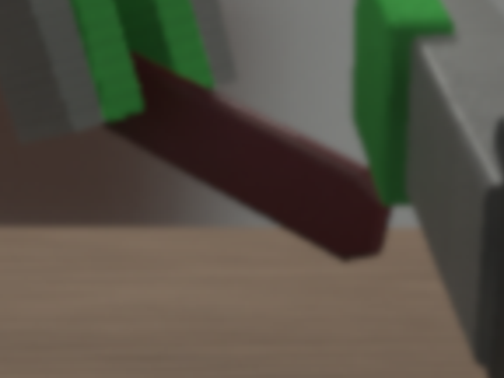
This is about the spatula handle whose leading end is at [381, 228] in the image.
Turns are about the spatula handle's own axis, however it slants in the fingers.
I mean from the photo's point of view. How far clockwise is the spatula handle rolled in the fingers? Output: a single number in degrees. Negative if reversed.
13

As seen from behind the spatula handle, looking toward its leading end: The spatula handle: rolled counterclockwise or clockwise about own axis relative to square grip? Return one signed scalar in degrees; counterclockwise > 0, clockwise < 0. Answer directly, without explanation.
13

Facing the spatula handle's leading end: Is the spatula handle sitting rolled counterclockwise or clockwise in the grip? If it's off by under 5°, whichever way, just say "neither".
Clockwise

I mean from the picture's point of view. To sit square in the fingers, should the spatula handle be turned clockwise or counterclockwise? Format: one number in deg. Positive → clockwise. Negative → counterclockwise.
-13
